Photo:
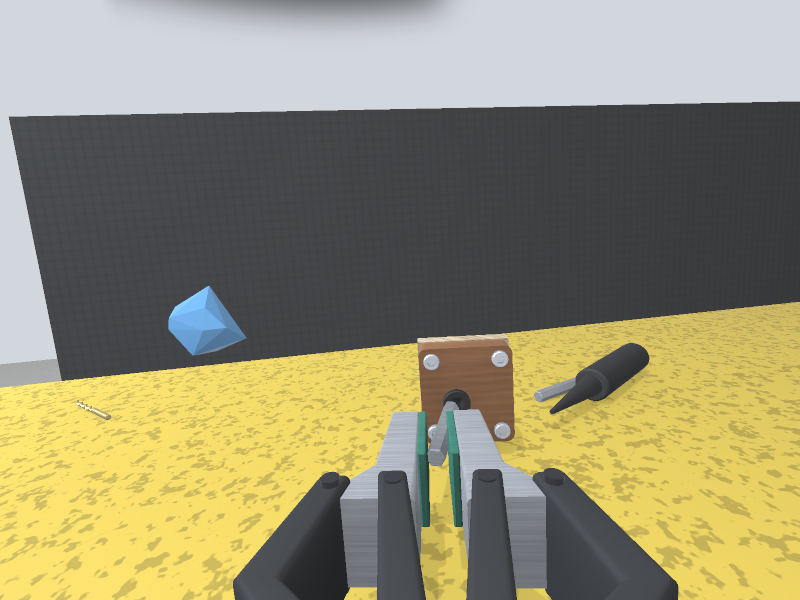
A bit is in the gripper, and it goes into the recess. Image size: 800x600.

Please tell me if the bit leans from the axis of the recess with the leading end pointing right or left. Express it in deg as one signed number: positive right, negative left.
11
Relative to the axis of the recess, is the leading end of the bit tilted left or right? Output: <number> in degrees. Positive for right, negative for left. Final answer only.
11
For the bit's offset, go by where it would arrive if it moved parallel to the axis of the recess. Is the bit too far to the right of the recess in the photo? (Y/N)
N
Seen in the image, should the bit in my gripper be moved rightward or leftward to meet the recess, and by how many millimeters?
Rightward, 2.6 mm
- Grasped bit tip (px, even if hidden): (451, 407)
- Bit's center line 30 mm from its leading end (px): (440, 443)
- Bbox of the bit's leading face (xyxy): [444, 402, 457, 413]
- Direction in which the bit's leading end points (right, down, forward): [0.26, -0.14, 0.95]
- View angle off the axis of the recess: 24 degrees
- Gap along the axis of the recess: 3.6 mm
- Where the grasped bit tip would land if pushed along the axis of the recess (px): (450, 404)
